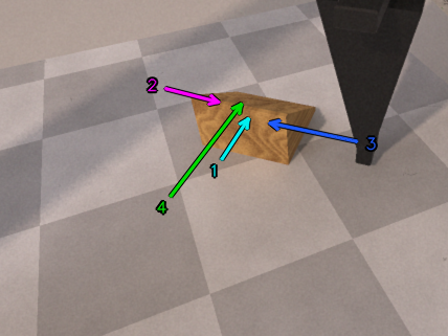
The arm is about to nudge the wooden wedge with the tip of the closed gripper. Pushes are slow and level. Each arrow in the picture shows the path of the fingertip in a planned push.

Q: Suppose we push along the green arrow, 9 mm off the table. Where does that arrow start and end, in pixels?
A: From (170, 195) to (241, 104)

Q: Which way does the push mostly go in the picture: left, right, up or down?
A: up

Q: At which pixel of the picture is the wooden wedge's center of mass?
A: (254, 118)

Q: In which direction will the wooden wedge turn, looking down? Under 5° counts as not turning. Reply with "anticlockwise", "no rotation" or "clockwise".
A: clockwise
